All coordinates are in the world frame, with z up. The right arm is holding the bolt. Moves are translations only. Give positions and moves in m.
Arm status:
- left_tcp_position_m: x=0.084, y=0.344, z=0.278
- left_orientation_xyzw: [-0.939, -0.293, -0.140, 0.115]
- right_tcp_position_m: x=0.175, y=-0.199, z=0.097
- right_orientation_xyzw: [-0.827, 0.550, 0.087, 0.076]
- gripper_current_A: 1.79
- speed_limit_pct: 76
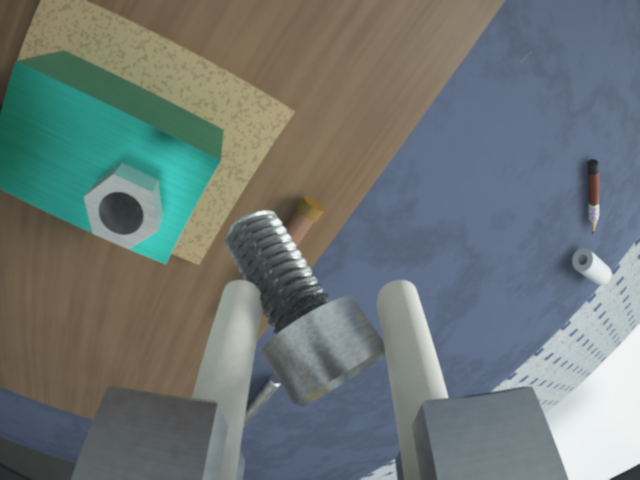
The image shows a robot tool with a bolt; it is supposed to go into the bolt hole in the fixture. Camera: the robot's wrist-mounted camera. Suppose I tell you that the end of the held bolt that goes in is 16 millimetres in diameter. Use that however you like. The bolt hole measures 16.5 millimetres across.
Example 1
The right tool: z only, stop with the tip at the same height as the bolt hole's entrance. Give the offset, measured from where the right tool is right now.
x=0.000, y=0.000, z=-0.024

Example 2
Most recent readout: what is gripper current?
1.79 A

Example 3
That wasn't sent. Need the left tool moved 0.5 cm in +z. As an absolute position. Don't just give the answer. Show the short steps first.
Now at x=0.084, y=0.344, z=0.278
Move by x=0.000, y=0.000, z=0.005
x: 0.084 + 0.000 = 0.084
y: 0.344 + 0.000 = 0.344
z: 0.278 + 0.005 = 0.283
=> x=0.084, y=0.344, z=0.283
